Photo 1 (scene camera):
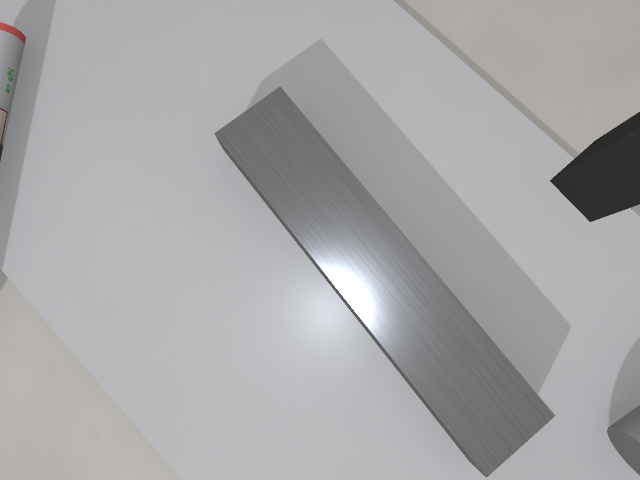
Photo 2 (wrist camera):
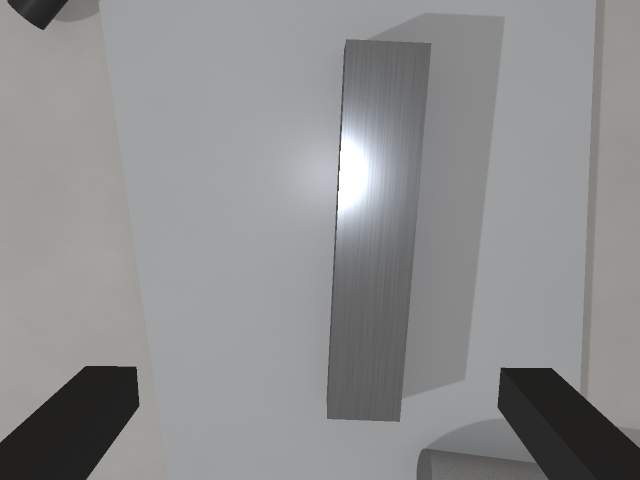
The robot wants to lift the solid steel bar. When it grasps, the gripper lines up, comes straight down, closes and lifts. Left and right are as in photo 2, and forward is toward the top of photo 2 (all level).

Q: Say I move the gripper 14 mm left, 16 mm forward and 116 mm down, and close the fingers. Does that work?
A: No.

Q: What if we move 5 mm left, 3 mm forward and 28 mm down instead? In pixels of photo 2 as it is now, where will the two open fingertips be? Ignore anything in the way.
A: (158, 328) and (447, 329)

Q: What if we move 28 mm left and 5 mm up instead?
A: (12, 395) and (387, 396)

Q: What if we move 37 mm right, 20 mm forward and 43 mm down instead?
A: (298, 263) and (562, 264)

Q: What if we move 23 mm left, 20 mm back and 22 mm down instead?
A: (99, 409) and (389, 410)
